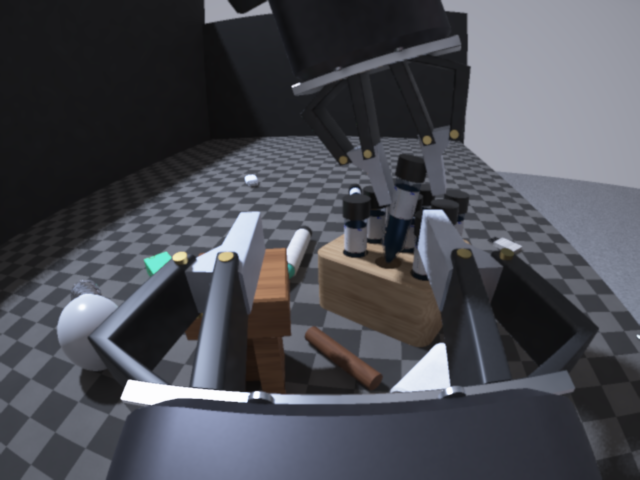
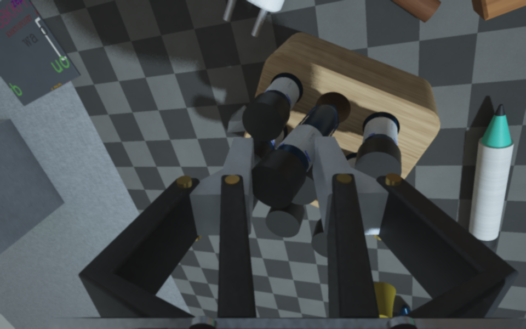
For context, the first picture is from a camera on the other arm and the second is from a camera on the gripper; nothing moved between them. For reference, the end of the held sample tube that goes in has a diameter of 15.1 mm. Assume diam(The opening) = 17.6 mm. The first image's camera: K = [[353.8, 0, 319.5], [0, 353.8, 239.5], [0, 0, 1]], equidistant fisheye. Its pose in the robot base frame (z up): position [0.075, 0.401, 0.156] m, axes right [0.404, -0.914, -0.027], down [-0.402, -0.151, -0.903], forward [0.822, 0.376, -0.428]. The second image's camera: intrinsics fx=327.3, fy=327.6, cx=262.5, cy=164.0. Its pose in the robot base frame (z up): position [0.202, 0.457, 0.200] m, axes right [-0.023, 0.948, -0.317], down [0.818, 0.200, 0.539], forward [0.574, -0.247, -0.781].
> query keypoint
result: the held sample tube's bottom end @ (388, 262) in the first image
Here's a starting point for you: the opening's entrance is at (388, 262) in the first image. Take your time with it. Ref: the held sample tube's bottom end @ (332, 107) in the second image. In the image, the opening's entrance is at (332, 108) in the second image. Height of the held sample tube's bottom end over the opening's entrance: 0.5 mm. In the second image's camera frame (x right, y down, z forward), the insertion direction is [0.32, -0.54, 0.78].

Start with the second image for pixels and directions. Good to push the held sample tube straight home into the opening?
No. Tilt the held sample tube's rear end 9 deg right and 4 deg to the near side, pivoting on its tip. Then slide it straight in.
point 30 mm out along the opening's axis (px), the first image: (391, 219)
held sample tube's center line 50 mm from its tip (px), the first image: (406, 189)
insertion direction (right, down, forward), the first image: [0.03, 0.90, 0.43]
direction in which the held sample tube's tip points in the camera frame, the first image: [-0.14, 0.88, 0.45]
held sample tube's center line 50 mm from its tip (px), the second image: (292, 159)
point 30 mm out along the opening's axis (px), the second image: (322, 136)
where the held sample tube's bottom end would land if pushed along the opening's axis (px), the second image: (333, 107)
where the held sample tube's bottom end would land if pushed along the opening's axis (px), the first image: (388, 262)
